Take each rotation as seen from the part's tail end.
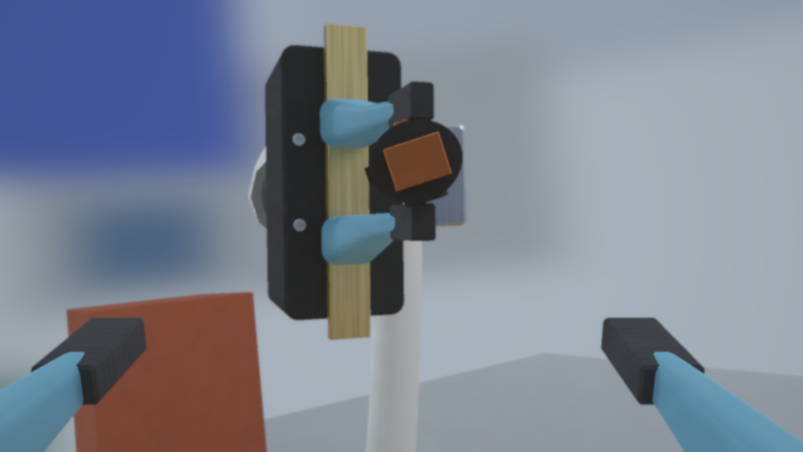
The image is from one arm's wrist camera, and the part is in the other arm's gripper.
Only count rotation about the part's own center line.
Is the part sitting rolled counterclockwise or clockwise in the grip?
clockwise
